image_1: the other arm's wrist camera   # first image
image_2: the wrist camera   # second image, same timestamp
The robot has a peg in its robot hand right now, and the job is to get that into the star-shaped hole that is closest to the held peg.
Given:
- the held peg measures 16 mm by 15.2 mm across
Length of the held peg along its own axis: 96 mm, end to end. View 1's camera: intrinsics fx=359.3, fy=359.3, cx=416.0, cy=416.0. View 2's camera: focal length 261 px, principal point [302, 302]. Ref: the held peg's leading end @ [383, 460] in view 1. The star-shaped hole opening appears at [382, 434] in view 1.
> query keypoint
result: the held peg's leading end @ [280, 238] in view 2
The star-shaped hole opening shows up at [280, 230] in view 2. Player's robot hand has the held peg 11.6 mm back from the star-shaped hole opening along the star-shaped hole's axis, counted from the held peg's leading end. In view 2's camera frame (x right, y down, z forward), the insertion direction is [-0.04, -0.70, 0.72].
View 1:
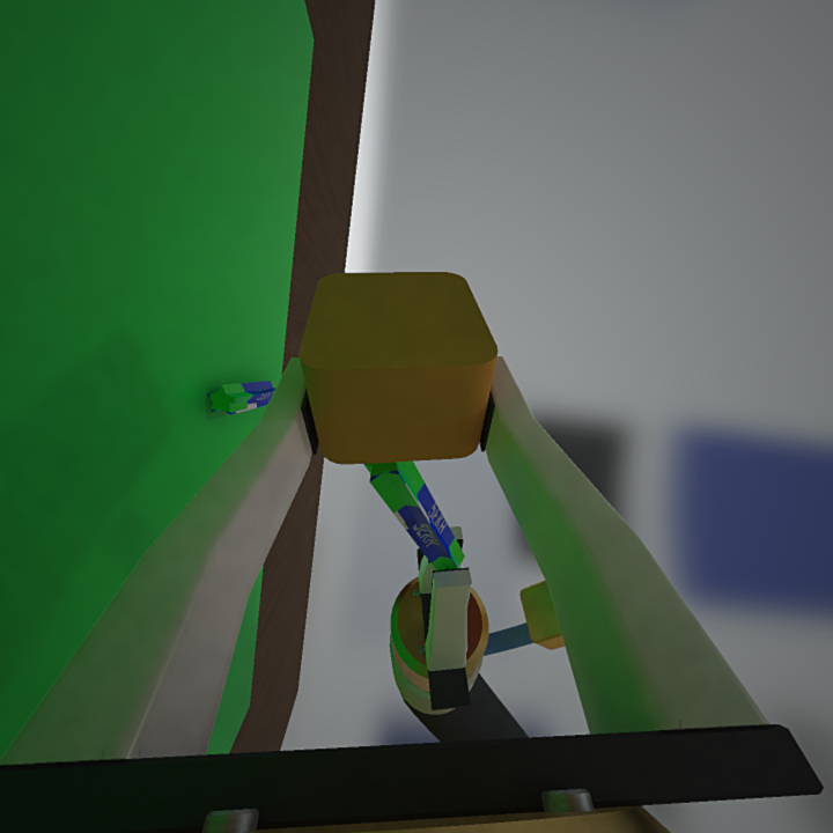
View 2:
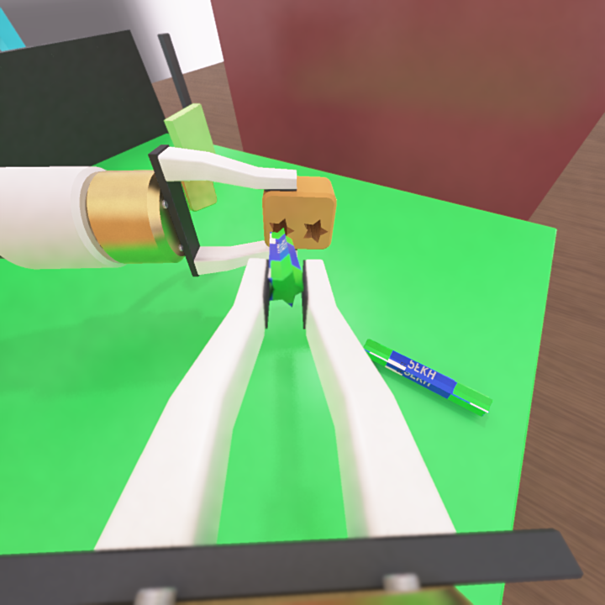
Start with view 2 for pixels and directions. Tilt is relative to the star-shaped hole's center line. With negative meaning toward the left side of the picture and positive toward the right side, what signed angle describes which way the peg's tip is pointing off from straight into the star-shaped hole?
-2°
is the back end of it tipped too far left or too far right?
right
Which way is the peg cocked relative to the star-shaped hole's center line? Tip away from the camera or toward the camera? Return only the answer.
Away
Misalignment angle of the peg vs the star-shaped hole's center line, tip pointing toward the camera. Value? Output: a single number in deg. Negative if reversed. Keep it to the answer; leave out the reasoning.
-19
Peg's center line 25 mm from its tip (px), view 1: [407, 497]
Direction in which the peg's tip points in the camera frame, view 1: [-0.30, -0.64, -0.70]
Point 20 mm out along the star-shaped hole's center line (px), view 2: [280, 244]
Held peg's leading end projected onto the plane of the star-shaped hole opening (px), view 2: [280, 230]
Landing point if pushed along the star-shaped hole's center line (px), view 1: [381, 435]
